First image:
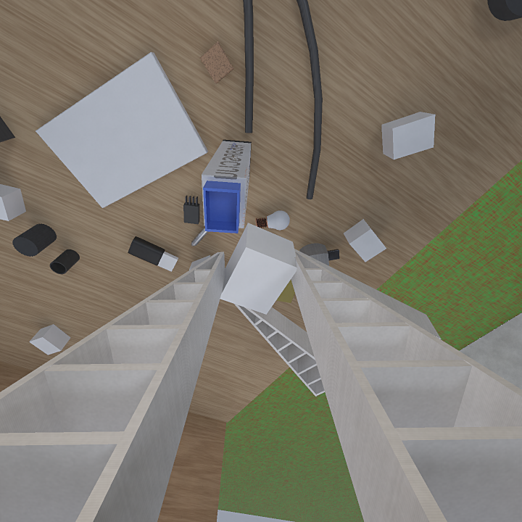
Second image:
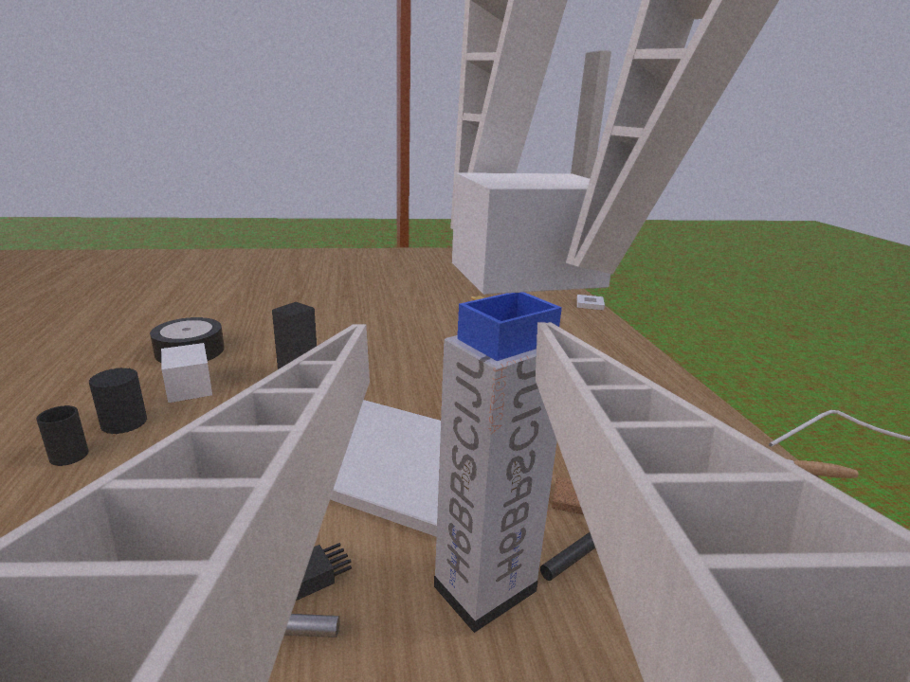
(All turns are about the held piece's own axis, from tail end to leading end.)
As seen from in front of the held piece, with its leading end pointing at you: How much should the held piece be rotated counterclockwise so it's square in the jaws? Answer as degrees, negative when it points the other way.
-26
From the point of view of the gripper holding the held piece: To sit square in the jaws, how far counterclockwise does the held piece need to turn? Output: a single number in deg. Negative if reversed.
26
